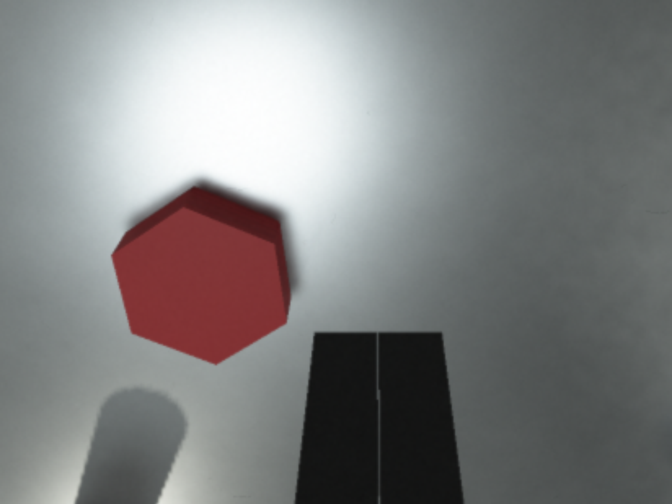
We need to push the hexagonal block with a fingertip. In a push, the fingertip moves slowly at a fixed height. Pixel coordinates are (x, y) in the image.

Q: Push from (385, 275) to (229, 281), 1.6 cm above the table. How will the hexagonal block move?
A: It slides along with almost no turn.
